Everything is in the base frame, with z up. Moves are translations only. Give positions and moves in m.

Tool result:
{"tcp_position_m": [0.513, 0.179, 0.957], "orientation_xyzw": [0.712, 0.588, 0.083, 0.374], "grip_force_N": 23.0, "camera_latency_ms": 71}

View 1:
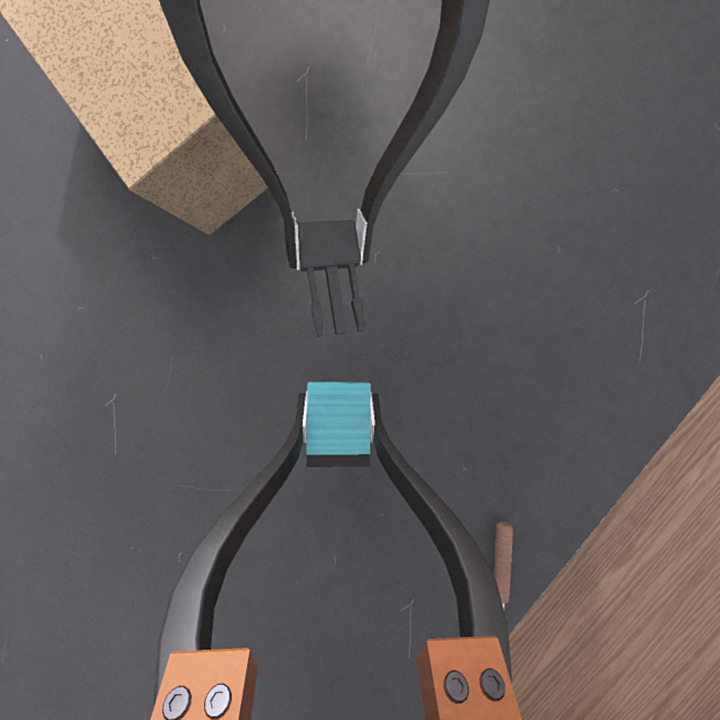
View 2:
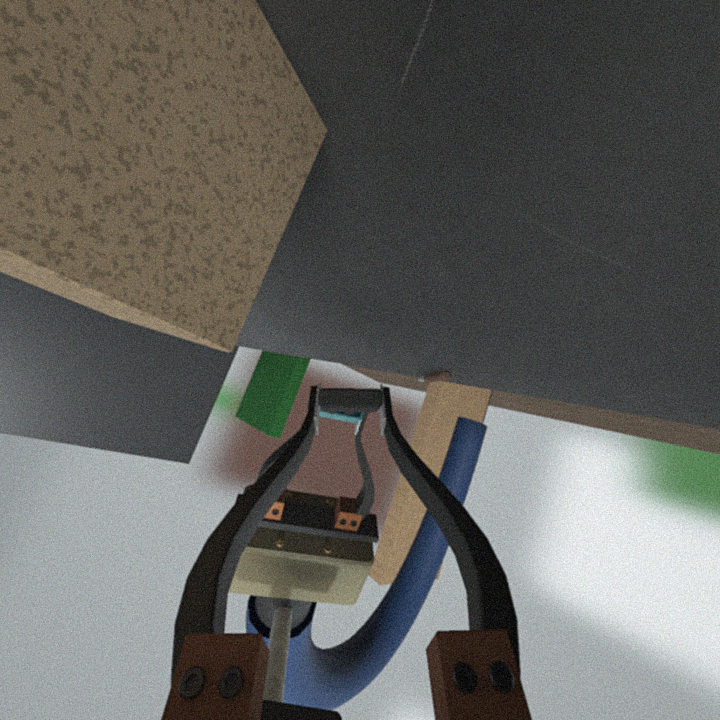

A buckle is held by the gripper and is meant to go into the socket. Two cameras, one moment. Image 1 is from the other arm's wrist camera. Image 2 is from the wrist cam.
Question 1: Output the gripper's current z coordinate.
0.957
